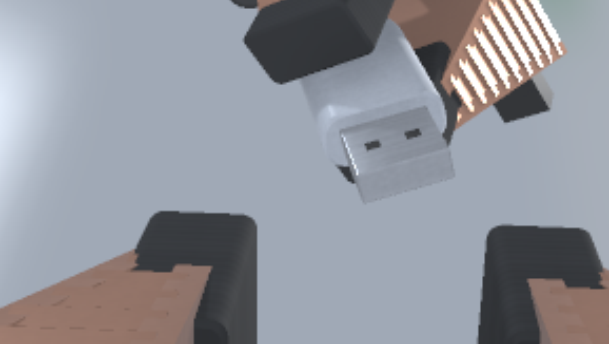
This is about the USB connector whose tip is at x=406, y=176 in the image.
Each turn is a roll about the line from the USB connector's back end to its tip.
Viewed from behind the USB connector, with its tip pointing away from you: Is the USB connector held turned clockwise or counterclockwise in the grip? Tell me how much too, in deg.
Counterclockwise, 19°
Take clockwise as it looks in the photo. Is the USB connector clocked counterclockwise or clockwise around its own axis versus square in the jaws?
Clockwise
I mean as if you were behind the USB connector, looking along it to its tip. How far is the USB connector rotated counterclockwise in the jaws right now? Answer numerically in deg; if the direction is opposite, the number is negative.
+19
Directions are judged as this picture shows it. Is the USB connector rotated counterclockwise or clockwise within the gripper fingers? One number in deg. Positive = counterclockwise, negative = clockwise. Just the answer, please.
-19
